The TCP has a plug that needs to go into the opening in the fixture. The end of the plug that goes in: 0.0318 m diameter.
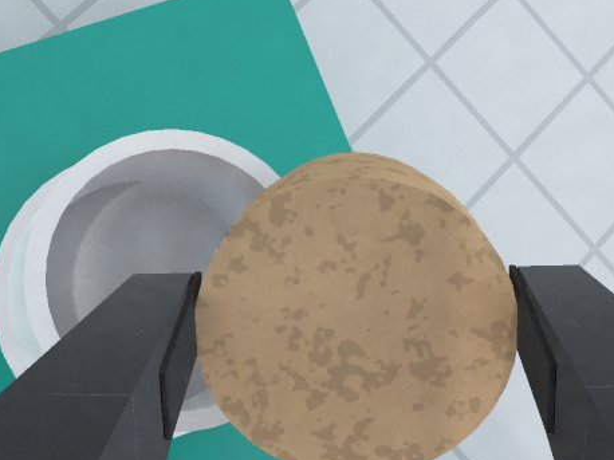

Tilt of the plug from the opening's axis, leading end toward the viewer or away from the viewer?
away

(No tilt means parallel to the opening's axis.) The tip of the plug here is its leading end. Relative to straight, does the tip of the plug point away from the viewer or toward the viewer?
away

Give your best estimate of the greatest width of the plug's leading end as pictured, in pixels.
224

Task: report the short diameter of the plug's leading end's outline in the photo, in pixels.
211

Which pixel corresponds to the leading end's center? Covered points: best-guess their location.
(354, 261)

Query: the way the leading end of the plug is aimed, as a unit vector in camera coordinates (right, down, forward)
[0.02, -0.31, 0.95]

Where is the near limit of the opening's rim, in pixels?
(53, 322)

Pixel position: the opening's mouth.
(179, 278)

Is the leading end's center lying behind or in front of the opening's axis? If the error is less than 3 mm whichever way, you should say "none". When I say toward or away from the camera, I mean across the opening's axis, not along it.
behind

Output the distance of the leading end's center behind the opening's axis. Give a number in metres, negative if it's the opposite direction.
+0.019

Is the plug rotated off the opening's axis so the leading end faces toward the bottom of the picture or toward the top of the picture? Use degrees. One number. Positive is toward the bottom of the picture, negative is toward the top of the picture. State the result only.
-17

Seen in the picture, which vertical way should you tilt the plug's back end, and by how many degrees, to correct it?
Up, 17°

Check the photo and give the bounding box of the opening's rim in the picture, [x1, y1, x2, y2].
[45, 149, 304, 411]

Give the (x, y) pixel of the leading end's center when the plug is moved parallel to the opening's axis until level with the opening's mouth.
(332, 268)

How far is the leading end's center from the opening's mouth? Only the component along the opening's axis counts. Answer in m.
Hard to tell when looking along the axis: about 0.000 to 0.011 m. A look from the side would help.
